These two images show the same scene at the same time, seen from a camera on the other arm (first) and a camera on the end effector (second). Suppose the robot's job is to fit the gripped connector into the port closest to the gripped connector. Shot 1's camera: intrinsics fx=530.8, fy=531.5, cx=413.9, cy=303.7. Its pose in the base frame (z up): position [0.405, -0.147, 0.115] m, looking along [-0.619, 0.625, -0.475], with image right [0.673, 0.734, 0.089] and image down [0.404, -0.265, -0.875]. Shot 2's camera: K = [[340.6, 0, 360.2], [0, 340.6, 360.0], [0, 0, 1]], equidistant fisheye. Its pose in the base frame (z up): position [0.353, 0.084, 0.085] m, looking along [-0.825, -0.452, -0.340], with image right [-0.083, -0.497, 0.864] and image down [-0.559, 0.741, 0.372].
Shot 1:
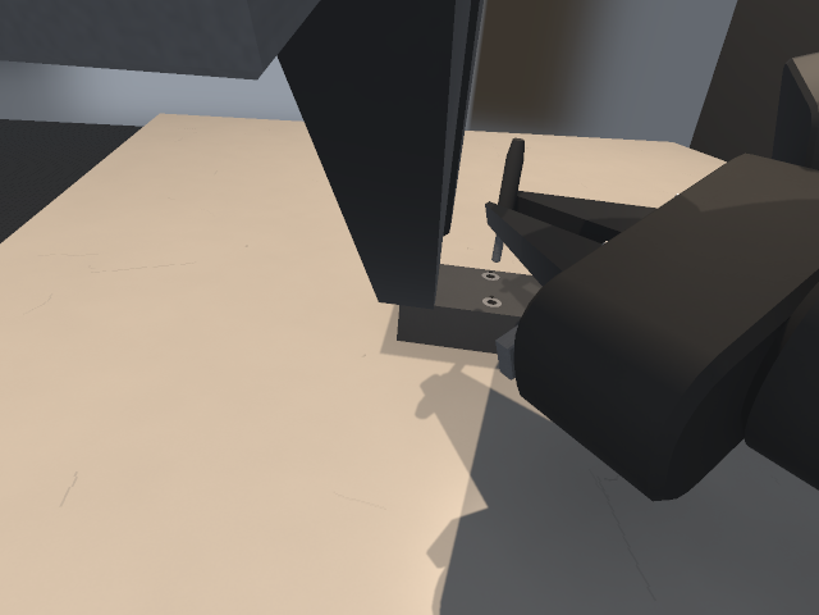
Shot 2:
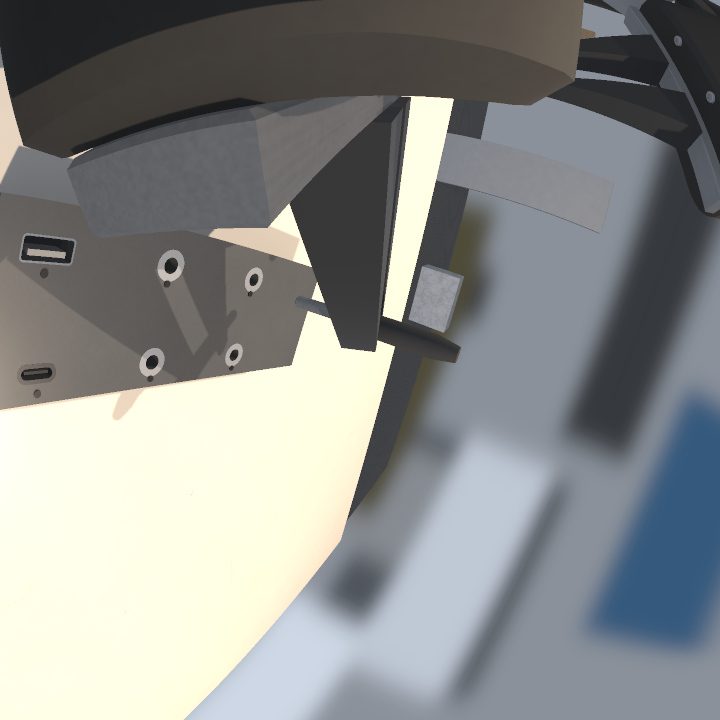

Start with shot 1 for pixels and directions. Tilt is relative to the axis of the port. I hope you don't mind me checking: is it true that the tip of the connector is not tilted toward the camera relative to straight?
Yes

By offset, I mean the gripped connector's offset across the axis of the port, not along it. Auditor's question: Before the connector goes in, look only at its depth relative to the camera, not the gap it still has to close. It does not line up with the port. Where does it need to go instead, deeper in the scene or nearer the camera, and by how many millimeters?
Nearer the camera, 1.7 mm

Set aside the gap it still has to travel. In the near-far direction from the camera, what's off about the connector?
It's too far from the camera.

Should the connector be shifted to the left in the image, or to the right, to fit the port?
It should be shifted to the right.
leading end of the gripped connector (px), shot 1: (495, 261)
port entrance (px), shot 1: (491, 302)
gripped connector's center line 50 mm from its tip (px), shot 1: (517, 147)
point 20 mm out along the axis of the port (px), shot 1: (499, 262)
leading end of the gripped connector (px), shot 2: (297, 301)
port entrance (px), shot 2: (253, 279)
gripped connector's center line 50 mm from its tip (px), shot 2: (447, 351)
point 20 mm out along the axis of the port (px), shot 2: (298, 295)
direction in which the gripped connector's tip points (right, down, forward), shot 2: [-0.87, -0.33, 0.35]
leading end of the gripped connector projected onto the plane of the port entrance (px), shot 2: (255, 285)
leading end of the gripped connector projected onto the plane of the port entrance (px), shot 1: (488, 300)
